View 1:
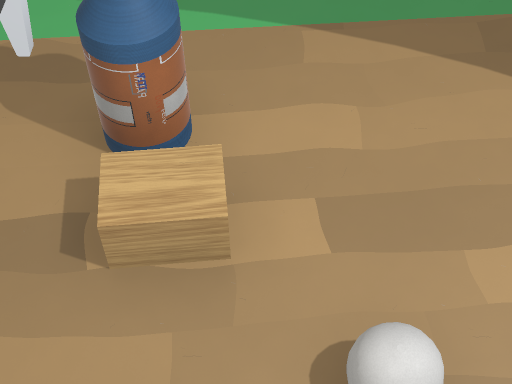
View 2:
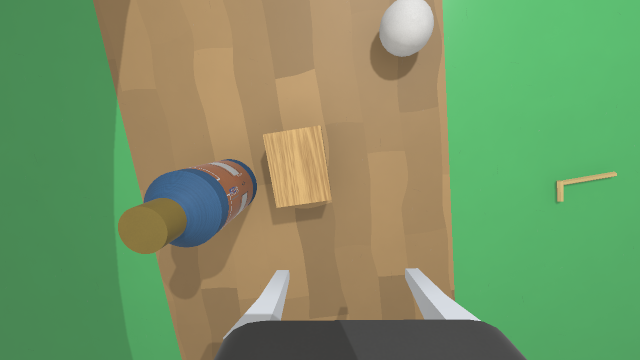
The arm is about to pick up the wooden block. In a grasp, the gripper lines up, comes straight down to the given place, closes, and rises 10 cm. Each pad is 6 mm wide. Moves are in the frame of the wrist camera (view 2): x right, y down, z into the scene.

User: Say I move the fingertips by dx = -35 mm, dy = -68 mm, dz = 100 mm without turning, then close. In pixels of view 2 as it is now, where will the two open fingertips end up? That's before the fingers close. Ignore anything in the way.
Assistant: (266, 166) and (334, 164)

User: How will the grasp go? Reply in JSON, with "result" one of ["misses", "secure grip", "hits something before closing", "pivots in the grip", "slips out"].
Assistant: {"result": "secure grip"}

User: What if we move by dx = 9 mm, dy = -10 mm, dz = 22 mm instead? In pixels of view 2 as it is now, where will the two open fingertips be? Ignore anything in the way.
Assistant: (307, 247) and (407, 245)

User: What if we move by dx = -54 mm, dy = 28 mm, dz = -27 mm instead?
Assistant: (170, 354) and (310, 353)
